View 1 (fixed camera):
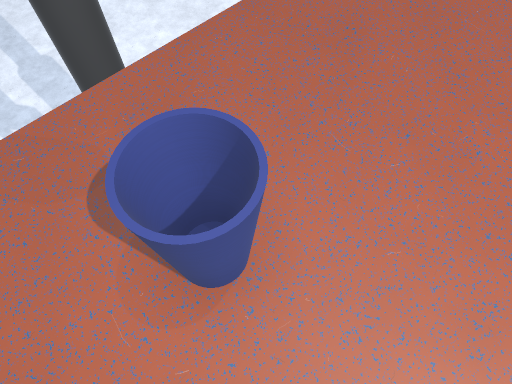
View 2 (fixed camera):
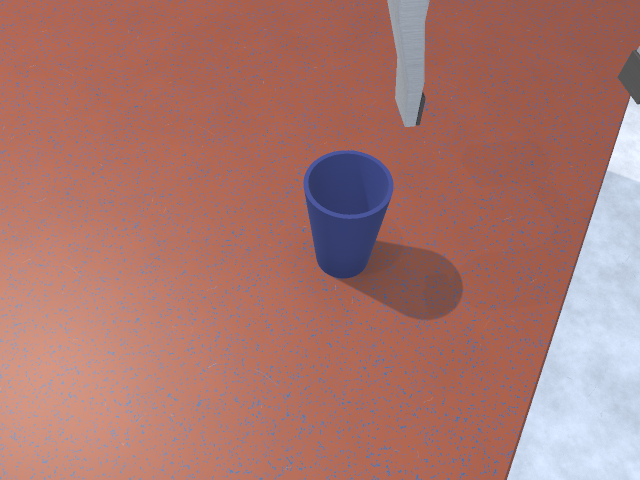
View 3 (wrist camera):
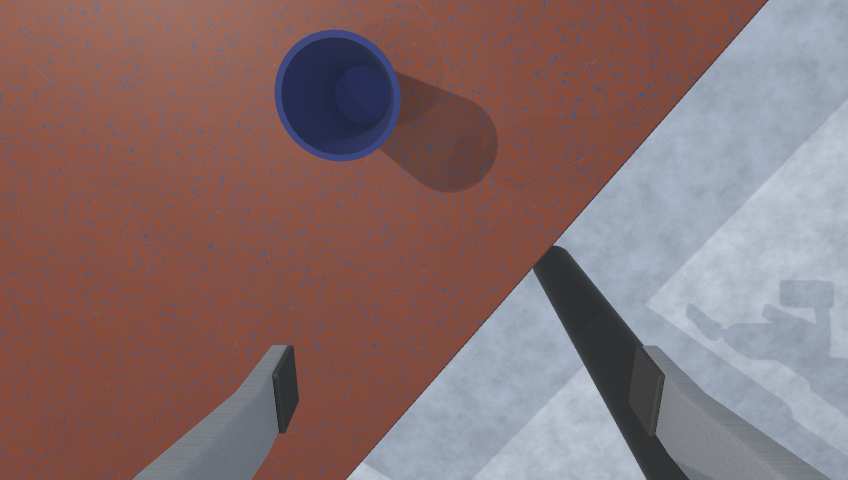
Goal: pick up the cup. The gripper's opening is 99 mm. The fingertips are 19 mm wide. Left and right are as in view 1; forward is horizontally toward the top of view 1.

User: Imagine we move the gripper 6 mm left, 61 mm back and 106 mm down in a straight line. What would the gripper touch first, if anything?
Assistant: Nothing
